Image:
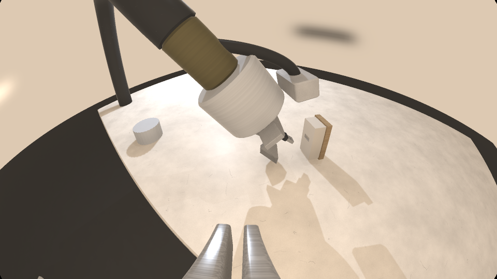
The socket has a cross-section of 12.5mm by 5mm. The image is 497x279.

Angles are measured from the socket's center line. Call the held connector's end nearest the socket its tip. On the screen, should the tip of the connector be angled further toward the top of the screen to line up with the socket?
Yes

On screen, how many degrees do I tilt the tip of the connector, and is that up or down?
31°, up

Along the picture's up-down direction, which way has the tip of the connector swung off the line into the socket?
Downward
